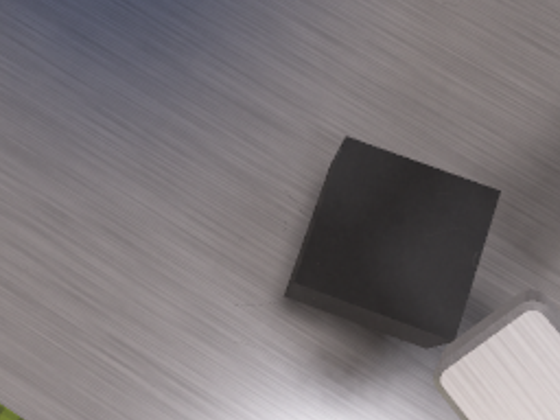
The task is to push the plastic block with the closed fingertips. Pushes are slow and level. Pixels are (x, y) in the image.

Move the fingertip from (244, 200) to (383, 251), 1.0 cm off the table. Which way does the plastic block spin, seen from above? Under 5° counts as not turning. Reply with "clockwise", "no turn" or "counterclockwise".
no turn
